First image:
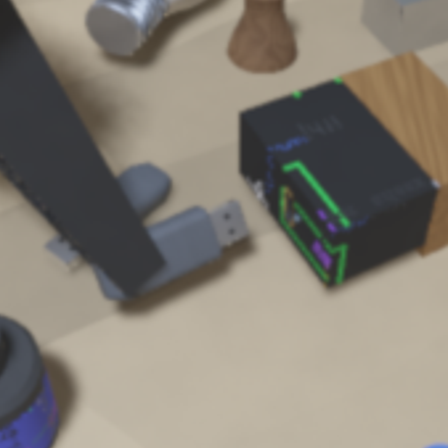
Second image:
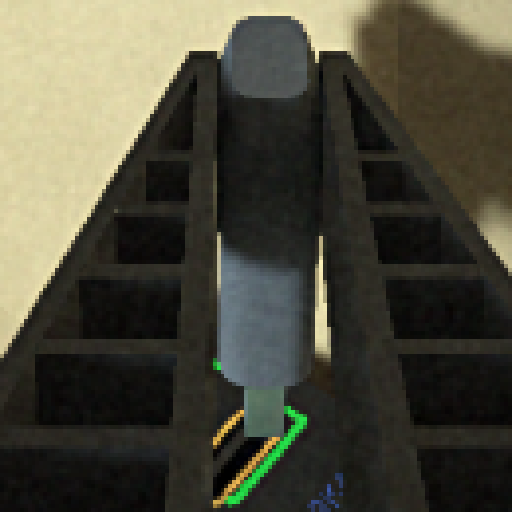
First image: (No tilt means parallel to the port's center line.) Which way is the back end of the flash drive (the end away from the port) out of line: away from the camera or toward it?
Toward it

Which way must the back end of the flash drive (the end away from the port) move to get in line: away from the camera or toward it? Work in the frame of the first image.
Away from the camera

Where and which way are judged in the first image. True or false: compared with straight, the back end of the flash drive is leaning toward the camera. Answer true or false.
true

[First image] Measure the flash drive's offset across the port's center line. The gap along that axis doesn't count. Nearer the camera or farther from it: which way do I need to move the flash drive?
Nearer the camera.

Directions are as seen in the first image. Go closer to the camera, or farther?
Closer.

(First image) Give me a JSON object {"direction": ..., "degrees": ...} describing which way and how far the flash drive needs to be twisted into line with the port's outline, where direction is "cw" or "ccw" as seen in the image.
{"direction": "cw", "degrees": 36}

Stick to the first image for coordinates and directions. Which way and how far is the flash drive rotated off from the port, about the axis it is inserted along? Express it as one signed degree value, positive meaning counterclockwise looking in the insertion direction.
+36°

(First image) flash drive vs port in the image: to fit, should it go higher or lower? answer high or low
low

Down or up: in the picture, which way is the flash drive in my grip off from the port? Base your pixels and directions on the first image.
up

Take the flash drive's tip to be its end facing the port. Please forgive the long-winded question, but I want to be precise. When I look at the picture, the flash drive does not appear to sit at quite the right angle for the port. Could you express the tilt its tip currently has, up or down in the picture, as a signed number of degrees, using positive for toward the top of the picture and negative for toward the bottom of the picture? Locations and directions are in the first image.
+3°
